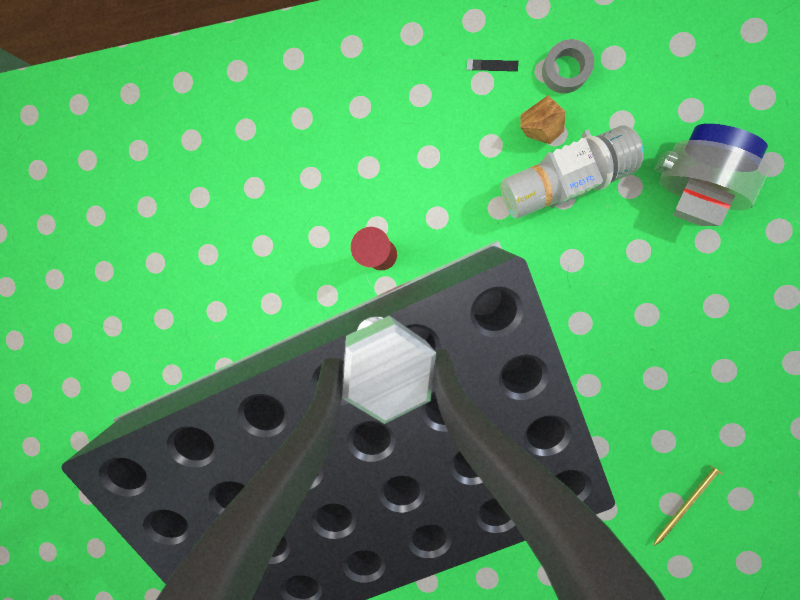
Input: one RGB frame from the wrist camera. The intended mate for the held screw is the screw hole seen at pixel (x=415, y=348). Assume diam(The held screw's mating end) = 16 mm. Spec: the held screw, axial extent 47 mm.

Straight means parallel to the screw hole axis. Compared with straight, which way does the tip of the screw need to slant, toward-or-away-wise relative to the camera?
Toward the camera
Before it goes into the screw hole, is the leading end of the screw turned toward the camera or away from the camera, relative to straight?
away
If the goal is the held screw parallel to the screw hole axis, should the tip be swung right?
Yes
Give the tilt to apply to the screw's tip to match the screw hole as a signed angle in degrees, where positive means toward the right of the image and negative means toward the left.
+8°
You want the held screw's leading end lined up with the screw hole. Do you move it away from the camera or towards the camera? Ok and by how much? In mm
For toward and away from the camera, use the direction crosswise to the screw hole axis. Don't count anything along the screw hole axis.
Away, 7.1 mm
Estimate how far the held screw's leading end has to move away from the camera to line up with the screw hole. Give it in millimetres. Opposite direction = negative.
7.1
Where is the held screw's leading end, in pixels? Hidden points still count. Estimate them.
[375, 335]
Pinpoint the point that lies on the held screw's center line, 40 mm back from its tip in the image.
[387, 368]
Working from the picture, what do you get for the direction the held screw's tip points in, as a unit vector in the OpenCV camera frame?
[-0.16, -0.15, 0.98]
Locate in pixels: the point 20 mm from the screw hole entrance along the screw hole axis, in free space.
[418, 371]
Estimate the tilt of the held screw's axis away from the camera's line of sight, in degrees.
15°
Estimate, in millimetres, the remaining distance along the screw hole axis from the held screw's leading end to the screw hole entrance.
1.4 mm
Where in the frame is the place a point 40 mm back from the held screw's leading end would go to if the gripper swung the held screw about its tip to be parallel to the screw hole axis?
[369, 385]
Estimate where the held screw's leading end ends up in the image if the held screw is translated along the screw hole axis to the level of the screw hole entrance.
[375, 333]
